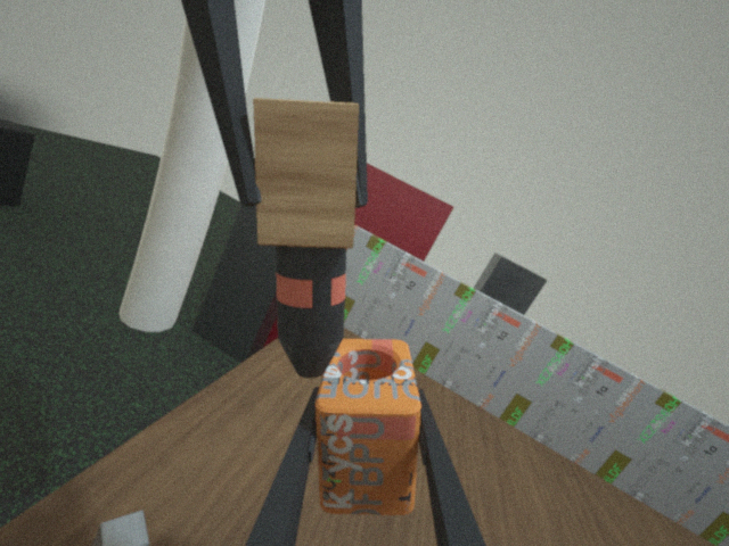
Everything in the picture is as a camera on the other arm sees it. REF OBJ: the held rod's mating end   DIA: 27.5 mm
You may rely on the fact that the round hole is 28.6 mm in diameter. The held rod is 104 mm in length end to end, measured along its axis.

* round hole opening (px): (367, 360)
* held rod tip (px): (311, 370)
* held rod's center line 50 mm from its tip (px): (311, 258)
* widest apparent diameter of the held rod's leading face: 30 px
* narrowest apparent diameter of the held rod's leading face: 16 px
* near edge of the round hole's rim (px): (369, 377)
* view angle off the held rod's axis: 59°
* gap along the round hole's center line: 3 mm
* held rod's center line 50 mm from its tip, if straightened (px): (306, 259)
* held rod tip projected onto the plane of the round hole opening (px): (311, 376)
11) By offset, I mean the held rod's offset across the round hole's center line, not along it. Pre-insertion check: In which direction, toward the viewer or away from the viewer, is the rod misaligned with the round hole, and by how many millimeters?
Toward the viewer, 12 mm
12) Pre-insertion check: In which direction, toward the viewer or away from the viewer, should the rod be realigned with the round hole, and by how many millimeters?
Away from the viewer, 12 mm
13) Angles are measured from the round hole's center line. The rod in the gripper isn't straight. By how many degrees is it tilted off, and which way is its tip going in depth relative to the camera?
2°, tip toward the camera
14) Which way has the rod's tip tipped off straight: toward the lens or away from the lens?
Toward the lens, by 2°.
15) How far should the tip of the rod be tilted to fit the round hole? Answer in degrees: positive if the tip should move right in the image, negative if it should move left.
+2°
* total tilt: 3°
